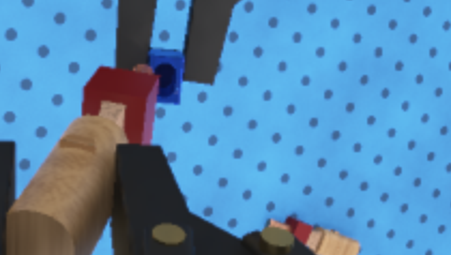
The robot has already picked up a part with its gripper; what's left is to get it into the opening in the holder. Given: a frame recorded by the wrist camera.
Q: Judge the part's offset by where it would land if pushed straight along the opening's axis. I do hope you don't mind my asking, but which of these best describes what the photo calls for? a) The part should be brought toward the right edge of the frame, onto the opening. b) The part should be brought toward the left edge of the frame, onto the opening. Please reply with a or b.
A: a
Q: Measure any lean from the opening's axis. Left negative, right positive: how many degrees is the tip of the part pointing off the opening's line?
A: 11°
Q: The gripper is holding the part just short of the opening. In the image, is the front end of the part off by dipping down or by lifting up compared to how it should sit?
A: up
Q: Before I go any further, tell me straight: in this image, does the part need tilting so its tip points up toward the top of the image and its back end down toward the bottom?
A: No
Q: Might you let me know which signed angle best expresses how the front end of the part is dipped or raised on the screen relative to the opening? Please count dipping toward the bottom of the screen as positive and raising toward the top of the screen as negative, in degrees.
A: -15°
